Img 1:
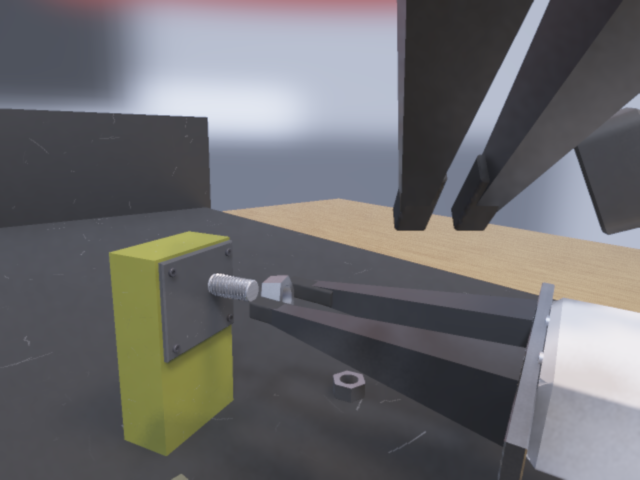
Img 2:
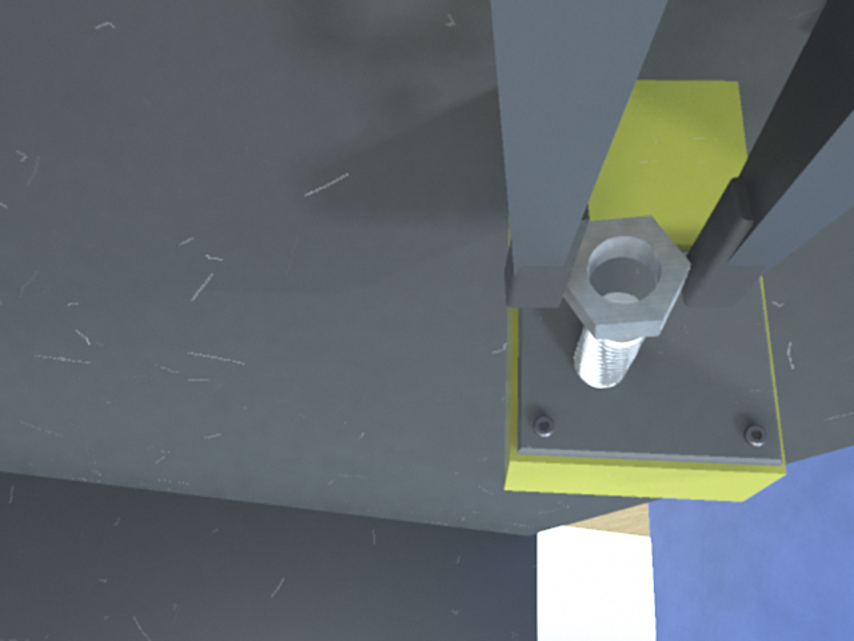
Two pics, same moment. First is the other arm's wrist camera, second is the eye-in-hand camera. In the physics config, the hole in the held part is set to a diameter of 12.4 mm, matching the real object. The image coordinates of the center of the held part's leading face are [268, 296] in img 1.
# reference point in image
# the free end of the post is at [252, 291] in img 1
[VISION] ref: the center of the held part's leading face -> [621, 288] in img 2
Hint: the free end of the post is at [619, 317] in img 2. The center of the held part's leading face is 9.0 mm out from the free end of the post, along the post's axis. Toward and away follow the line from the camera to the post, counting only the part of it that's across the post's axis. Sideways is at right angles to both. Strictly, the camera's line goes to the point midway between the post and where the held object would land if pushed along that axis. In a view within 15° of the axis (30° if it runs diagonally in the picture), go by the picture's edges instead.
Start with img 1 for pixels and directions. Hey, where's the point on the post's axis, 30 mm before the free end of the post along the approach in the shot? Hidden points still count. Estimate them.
[303, 301]

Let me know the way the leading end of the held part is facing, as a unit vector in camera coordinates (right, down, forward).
[-0.95, 0.04, 0.31]

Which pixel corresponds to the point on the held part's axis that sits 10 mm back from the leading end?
[286, 296]

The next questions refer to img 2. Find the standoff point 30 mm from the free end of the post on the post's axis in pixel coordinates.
[652, 241]

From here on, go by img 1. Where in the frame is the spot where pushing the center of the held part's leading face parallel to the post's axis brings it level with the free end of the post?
[254, 294]

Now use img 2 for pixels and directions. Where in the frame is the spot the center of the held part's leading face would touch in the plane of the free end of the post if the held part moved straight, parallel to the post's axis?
[613, 308]

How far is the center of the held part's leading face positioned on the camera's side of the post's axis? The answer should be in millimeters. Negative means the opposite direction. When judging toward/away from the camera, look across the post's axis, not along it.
-1.3

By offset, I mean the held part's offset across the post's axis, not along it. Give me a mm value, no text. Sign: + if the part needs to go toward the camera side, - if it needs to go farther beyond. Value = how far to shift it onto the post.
1.3

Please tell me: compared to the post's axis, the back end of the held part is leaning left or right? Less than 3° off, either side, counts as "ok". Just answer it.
Left

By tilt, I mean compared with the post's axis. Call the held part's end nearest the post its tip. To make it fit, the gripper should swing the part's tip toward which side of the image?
Left

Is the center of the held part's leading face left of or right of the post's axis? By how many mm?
1.8 mm left

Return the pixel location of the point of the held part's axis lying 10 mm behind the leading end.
[623, 269]

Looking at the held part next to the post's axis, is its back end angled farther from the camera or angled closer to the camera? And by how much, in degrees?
10° closer

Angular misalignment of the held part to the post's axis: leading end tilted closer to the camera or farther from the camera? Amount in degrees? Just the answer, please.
10° farther

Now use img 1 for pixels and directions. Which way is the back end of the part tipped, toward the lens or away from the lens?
Away from the lens
